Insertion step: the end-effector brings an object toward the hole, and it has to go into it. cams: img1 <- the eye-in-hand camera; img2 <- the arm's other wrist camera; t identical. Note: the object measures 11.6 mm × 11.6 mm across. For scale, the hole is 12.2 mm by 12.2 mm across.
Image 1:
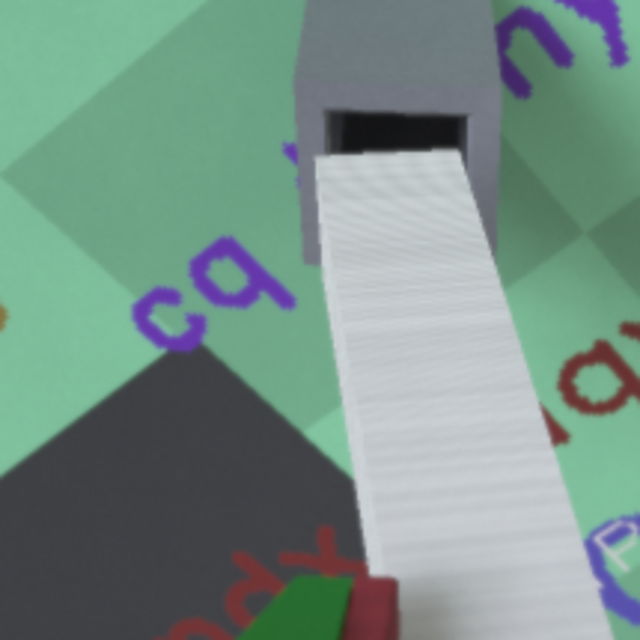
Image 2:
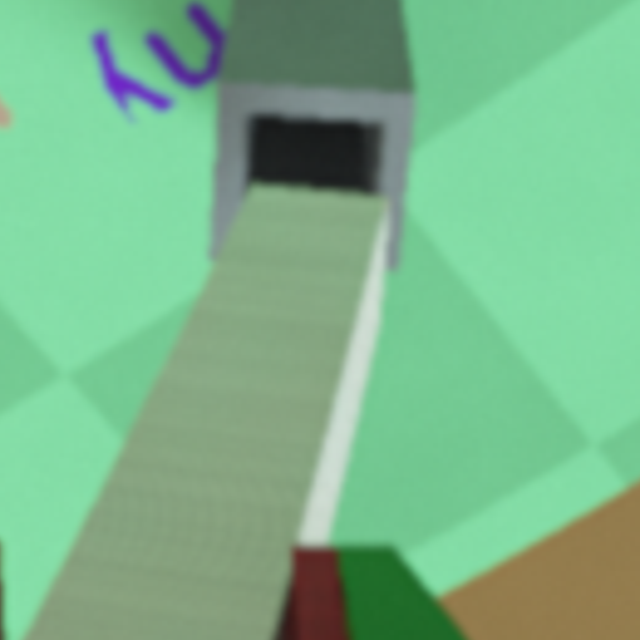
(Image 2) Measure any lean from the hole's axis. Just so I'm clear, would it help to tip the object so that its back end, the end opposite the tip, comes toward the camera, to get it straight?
No

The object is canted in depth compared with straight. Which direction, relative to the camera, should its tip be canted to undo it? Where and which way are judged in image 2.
Toward the camera

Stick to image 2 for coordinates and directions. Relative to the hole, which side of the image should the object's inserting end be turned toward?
Left

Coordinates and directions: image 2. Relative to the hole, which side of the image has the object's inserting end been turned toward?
Right

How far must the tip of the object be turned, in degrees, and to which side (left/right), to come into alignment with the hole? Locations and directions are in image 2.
7.1 degrees, left

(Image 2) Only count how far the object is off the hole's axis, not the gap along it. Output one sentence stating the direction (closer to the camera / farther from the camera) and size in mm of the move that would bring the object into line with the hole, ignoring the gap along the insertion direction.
Move it 2 mm closer to the camera.

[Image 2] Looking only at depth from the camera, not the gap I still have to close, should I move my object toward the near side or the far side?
Toward the near side.

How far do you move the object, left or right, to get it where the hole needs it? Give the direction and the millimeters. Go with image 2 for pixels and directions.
1 mm left
